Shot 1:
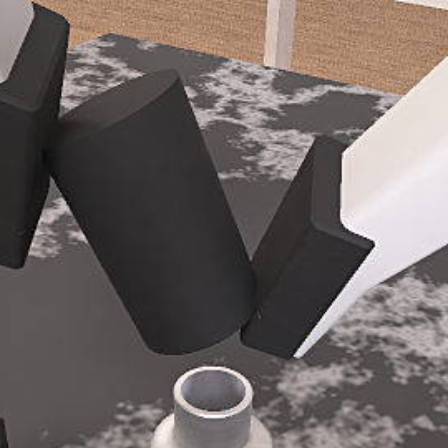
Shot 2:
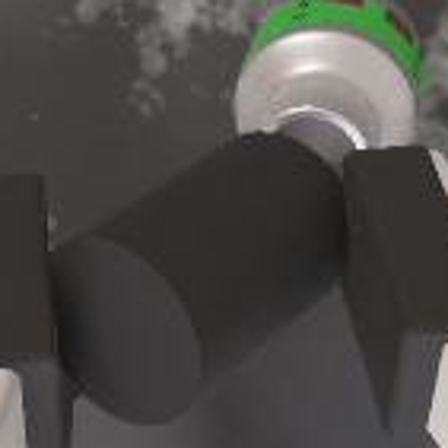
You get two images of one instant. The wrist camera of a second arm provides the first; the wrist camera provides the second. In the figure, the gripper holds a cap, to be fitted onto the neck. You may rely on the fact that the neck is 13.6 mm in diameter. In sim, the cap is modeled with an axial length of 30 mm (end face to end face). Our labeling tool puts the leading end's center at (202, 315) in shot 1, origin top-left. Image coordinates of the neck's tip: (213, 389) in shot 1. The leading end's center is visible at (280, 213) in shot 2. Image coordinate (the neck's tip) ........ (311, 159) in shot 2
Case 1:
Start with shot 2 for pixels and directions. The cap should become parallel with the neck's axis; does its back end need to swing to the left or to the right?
Right
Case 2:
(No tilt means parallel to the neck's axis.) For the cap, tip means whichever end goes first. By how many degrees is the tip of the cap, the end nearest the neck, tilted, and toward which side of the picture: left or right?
23.6° to the right
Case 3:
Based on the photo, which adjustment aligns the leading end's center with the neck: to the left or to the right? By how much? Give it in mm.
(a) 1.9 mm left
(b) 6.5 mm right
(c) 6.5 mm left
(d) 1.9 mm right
d
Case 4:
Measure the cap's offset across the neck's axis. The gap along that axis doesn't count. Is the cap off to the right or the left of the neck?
It's off to the left.
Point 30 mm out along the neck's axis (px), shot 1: (217, 216)
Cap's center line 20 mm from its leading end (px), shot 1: (143, 189)
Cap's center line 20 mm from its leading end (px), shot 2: (176, 288)
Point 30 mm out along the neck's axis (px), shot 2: (278, 297)
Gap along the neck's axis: 14.2 mm
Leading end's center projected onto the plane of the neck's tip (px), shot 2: (295, 154)
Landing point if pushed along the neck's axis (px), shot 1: (202, 387)
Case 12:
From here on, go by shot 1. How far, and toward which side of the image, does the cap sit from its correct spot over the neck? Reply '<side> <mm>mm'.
left 1.9mm
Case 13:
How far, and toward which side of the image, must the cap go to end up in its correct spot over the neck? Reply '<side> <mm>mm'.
right 1.9mm
